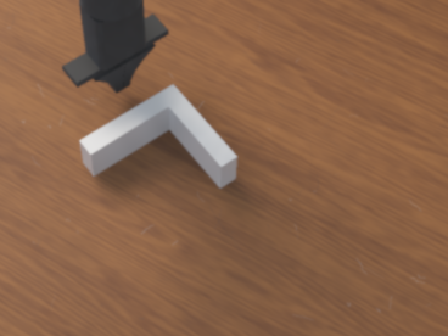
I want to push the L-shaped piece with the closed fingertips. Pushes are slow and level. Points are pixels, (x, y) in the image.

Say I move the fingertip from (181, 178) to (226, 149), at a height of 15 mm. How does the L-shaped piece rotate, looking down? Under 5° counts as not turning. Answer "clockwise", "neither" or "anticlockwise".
anticlockwise
